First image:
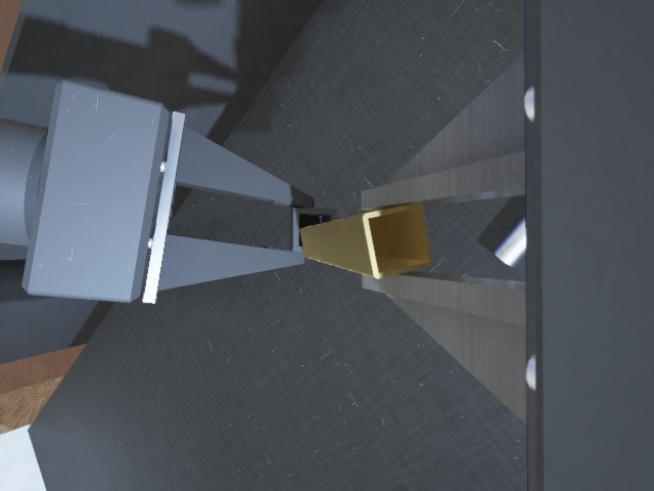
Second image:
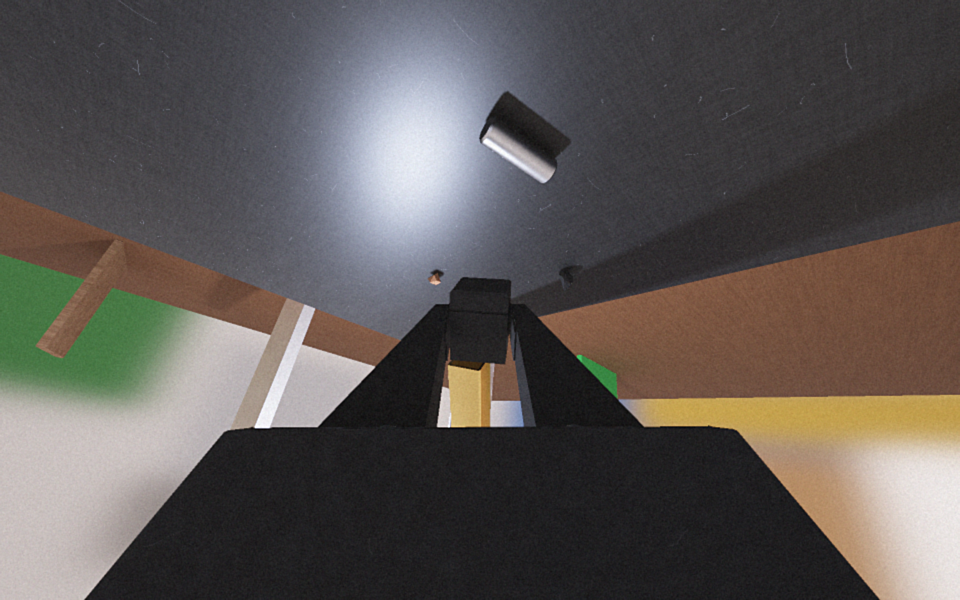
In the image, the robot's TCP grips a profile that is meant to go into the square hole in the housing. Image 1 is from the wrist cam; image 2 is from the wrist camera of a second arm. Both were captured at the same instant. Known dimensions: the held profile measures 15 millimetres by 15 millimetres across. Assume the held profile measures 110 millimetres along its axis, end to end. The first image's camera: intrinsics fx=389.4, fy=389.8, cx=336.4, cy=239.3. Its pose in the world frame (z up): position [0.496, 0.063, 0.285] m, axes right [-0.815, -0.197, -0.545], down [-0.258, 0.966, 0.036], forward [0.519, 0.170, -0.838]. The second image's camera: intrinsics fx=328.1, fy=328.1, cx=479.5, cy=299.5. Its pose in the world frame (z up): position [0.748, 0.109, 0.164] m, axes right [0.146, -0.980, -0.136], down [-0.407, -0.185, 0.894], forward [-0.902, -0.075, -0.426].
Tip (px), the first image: [316, 240]
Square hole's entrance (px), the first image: [315, 230]
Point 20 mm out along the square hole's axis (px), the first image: [321, 230]
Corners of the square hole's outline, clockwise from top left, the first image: [299, 213], [331, 214], [330, 246], [298, 246]
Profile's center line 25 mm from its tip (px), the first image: [326, 240]
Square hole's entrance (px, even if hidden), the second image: [481, 349]
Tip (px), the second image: [469, 359]
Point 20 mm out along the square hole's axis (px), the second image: [480, 389]
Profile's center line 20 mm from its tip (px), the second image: [470, 397]
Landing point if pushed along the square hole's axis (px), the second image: [469, 348]
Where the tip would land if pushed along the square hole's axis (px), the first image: [315, 239]

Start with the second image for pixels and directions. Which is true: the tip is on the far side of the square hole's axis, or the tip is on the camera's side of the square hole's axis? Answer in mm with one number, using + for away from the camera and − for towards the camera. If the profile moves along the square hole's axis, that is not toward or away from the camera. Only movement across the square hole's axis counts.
0.8

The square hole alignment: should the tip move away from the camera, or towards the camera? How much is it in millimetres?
0.8 mm towards

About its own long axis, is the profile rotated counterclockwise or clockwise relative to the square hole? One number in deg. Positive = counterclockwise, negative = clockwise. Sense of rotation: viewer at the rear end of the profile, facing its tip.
12

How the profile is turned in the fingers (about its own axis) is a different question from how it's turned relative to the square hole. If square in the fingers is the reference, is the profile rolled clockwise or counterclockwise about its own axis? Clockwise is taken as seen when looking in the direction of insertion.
Counterclockwise

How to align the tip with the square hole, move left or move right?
Right

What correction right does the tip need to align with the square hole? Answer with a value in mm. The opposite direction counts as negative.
4.9

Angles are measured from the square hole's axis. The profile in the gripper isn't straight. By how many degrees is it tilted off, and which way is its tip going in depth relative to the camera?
2°, tip toward the camera

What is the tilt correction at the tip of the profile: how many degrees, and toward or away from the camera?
2° away from the camera

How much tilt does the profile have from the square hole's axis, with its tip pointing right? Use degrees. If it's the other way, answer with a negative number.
-2

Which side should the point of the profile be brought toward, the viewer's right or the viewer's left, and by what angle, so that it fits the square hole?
The viewer's right, 2°
